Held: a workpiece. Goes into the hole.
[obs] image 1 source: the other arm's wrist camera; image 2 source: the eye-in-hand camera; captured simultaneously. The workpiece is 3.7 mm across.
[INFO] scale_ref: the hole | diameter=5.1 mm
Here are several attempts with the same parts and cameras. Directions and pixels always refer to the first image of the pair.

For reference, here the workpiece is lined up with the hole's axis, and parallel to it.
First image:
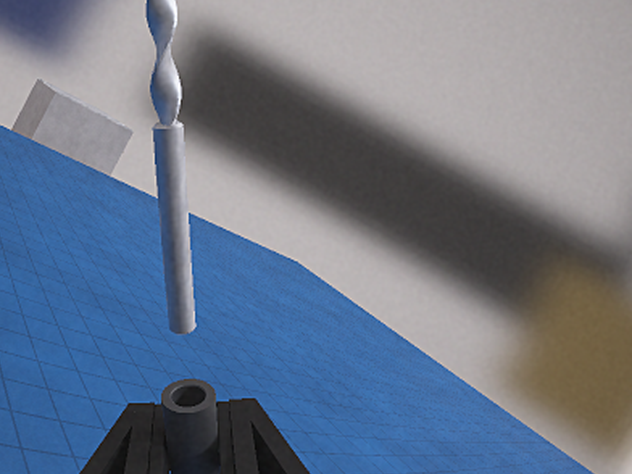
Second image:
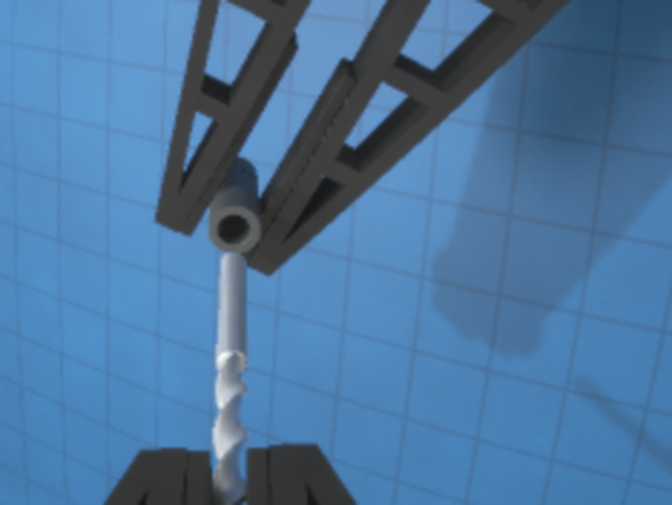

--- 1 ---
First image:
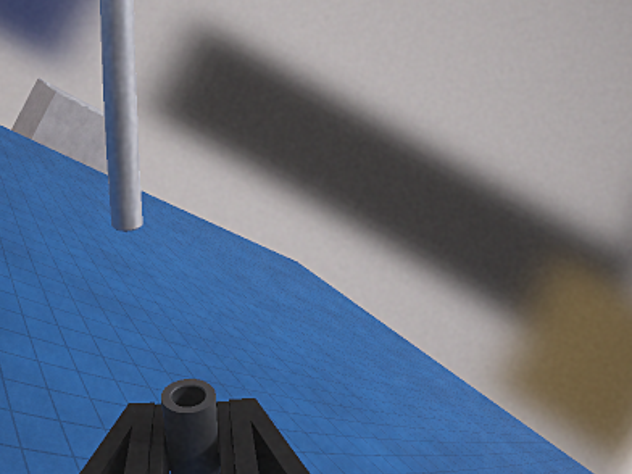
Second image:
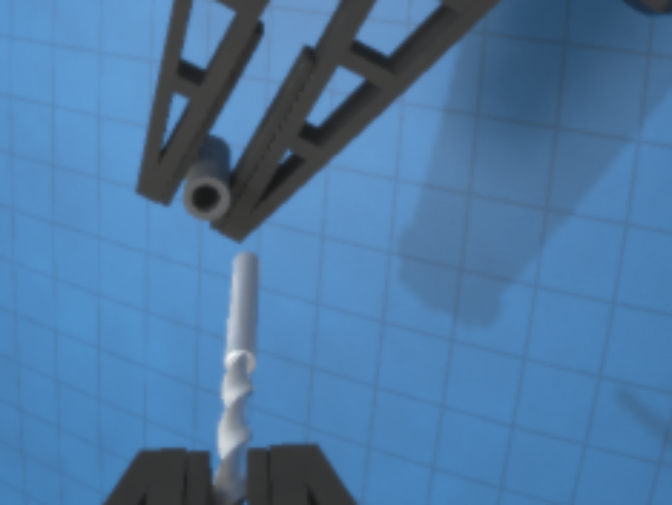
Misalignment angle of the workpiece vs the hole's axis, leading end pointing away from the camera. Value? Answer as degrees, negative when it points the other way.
-0.9
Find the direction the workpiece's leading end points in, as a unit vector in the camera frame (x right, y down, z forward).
[0.01, 0.95, 0.31]

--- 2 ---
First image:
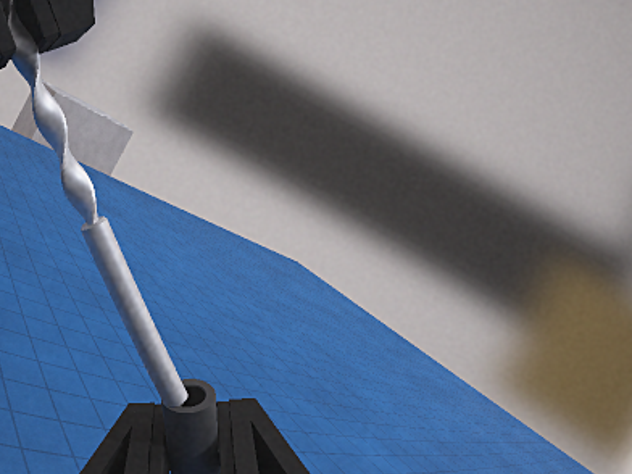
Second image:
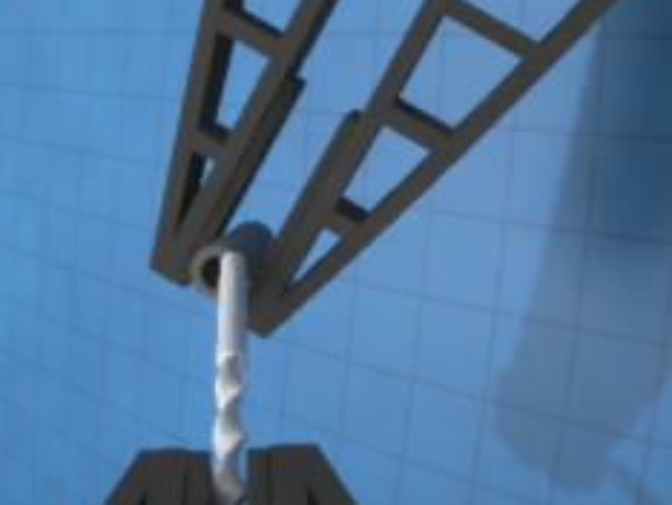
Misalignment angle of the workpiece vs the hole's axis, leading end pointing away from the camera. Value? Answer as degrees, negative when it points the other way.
-6.9
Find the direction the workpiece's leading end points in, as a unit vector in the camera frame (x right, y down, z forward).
[0.35, 0.91, 0.23]

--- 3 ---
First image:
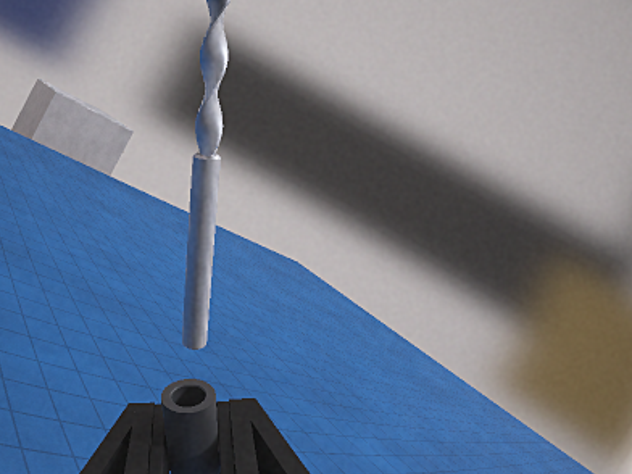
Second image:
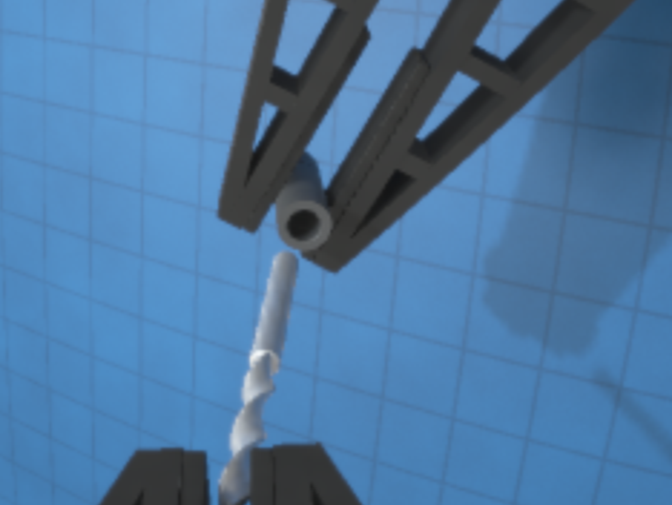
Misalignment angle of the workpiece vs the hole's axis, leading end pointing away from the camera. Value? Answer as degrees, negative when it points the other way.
-3.6
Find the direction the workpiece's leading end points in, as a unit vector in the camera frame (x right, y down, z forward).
[-0.07, 0.96, 0.25]

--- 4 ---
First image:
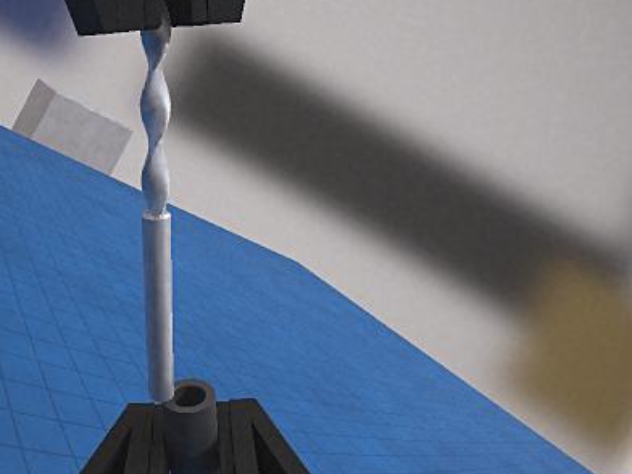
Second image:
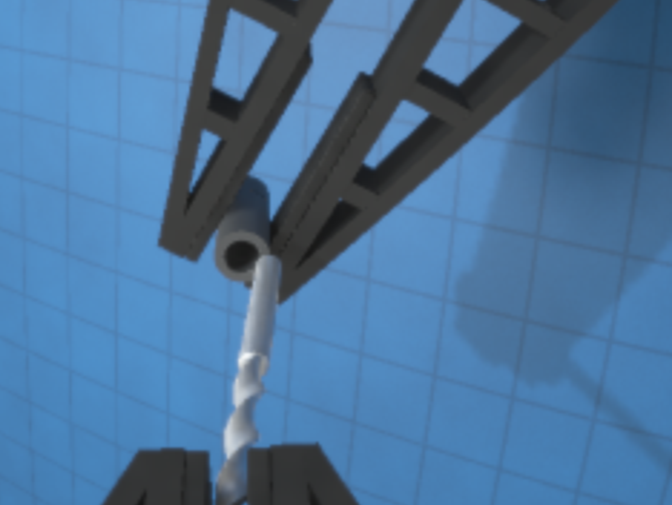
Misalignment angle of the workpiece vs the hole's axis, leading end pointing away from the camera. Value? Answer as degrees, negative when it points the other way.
-1.2
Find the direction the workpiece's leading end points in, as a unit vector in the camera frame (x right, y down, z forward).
[-0.02, 0.95, 0.30]

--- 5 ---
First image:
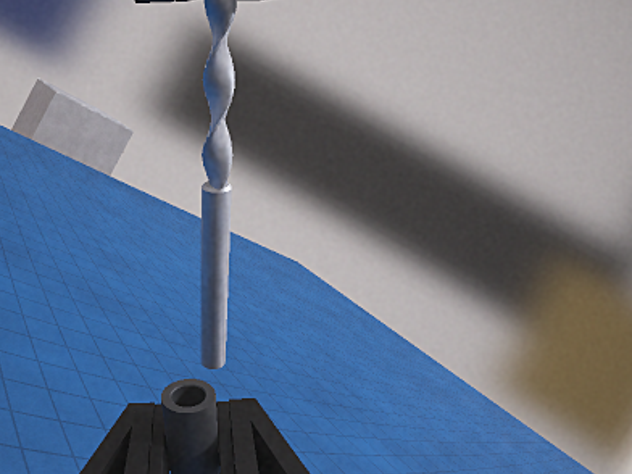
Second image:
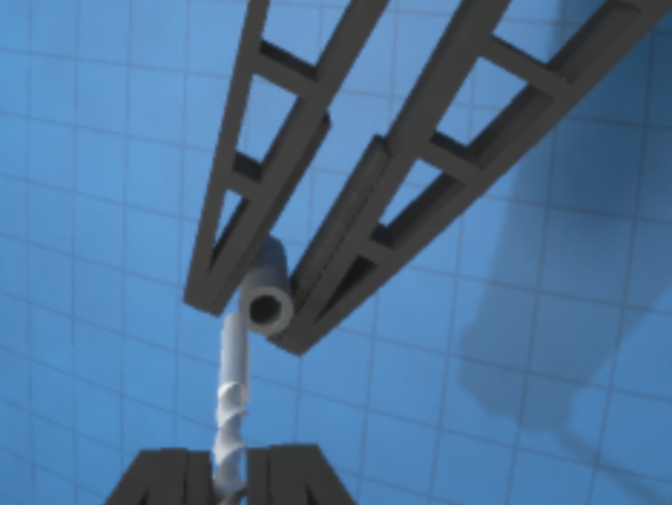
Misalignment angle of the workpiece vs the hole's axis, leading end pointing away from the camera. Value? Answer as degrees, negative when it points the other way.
5.6
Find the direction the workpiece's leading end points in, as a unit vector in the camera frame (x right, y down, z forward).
[-0.02, 0.91, 0.41]
